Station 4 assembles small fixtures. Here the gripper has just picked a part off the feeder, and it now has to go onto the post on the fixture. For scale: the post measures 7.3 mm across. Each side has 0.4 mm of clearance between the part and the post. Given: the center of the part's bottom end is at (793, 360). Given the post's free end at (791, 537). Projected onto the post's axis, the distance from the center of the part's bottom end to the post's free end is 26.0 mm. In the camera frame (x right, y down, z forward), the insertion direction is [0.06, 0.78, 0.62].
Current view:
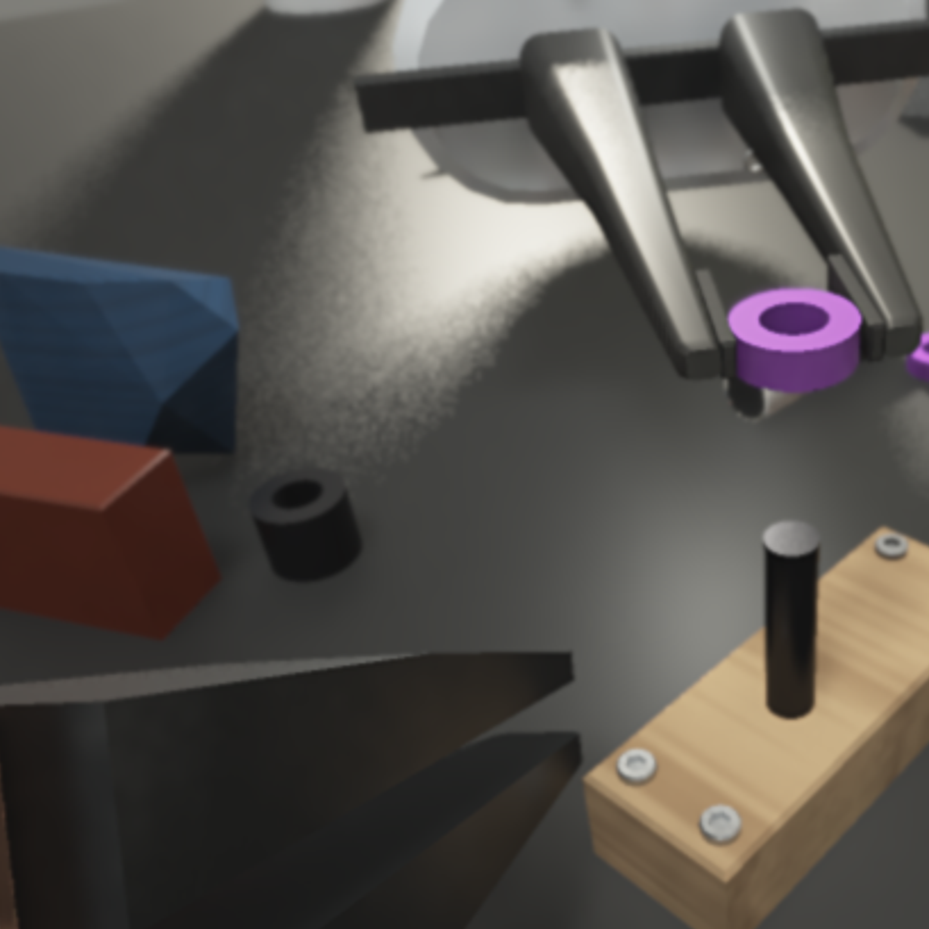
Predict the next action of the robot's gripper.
It's lined up and straight, so guide it straight on.
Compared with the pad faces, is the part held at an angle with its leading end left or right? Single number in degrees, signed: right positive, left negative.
0
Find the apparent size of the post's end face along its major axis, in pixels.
56
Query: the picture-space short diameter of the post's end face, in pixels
34
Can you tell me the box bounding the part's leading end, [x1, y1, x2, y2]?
[729, 330, 858, 394]
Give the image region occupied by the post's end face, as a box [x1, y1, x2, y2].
[763, 520, 820, 555]
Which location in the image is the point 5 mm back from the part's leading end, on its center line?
(794, 321)
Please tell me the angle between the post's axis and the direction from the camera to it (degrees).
52
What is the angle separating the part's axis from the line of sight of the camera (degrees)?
60
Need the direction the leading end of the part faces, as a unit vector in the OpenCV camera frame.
[0.06, 0.78, 0.63]
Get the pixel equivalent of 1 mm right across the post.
7.7
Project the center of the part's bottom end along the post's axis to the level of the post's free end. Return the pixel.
(791, 537)
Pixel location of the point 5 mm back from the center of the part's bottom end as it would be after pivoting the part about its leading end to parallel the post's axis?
(793, 321)
